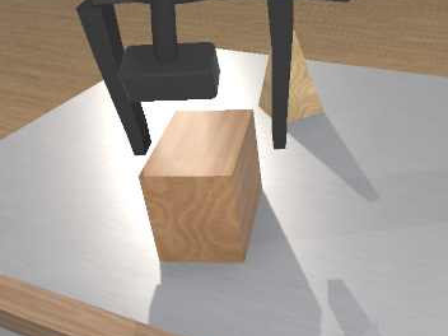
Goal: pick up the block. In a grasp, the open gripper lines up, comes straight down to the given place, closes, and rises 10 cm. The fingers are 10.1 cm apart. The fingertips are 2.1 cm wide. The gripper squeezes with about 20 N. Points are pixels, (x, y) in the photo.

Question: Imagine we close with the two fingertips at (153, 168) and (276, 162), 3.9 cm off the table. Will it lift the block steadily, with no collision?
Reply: Yes.
